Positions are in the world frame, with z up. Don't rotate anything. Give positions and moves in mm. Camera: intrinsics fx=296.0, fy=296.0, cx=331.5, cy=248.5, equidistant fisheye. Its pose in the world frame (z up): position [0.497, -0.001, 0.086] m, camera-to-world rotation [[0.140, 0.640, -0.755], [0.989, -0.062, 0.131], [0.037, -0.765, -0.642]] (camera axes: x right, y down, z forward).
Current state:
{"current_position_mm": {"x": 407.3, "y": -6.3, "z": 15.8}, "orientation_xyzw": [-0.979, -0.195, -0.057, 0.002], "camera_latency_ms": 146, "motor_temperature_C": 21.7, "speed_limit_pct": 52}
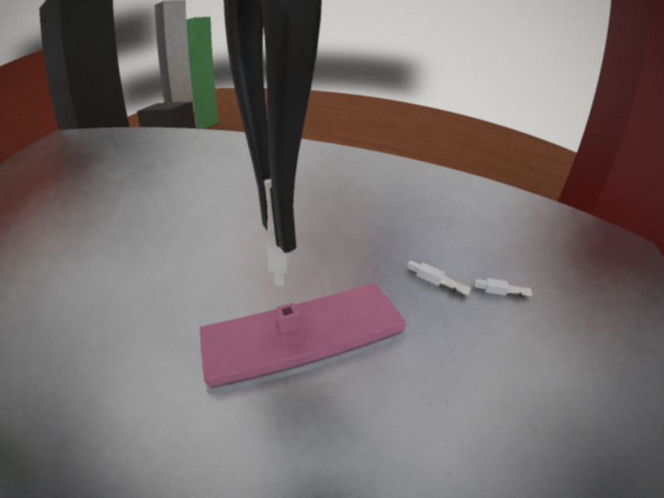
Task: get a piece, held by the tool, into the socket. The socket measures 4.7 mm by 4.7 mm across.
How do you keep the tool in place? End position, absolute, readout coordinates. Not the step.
{"x": 407.3, "y": -6.3, "z": 15.8}

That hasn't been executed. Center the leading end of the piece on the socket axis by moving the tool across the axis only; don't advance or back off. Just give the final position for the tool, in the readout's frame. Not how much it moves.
{"x": 408.0, "y": -4.8, "z": 15.9}
